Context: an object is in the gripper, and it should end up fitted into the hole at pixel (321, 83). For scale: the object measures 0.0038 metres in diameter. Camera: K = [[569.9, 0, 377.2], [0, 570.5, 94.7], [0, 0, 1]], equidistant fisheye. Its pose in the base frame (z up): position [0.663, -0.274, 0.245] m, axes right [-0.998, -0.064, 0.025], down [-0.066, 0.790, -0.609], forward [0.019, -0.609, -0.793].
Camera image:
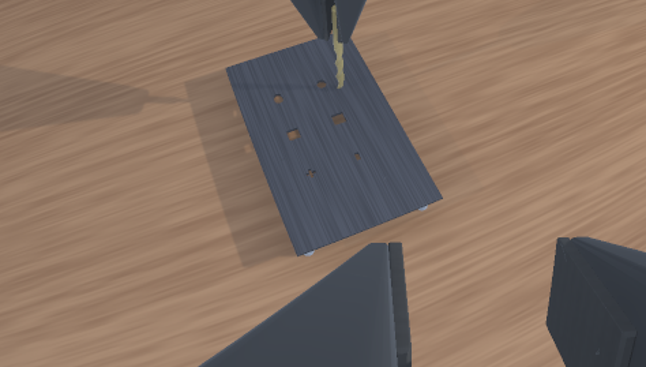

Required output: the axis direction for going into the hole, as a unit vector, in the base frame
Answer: [0.00, 0.00, -1.00]
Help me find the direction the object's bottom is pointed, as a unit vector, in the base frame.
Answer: [0.00, -0.05, -1.00]
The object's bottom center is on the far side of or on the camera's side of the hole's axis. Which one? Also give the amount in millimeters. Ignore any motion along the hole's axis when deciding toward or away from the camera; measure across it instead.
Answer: Camera's side, 3.1 mm
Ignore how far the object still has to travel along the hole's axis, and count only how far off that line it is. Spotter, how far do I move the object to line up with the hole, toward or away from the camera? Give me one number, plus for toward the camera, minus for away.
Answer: -3.1 mm
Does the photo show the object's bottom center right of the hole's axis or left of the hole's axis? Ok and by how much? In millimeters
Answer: Right, 8.4 mm
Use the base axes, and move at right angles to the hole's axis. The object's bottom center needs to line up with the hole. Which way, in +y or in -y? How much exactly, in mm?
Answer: -y, 1.7 mm
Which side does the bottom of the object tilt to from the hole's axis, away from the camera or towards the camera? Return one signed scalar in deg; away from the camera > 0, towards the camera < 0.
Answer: 3
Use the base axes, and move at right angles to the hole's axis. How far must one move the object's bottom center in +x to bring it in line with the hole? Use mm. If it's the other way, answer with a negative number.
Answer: 8.8
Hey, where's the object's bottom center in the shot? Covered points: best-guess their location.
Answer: (340, 86)
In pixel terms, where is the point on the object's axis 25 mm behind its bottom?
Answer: (338, 50)
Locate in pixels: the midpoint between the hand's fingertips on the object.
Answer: (337, 29)
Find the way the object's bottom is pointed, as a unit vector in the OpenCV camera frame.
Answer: [-0.02, 0.57, 0.82]
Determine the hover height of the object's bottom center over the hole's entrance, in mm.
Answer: 1.5 mm
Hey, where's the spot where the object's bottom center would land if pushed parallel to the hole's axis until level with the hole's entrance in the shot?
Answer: (340, 88)
